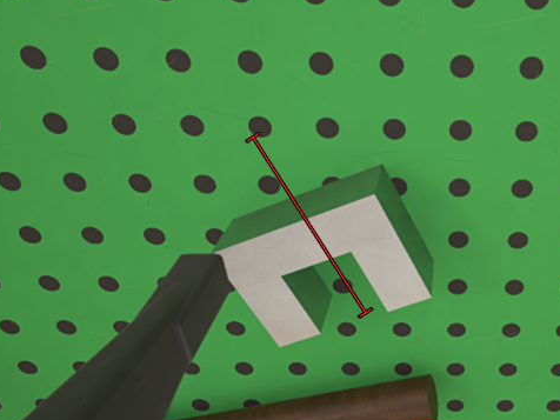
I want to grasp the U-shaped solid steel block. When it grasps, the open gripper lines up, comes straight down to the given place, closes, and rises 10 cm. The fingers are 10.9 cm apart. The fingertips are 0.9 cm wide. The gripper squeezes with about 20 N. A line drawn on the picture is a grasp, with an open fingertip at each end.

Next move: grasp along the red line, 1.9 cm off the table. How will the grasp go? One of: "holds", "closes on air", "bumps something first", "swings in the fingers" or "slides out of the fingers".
holds
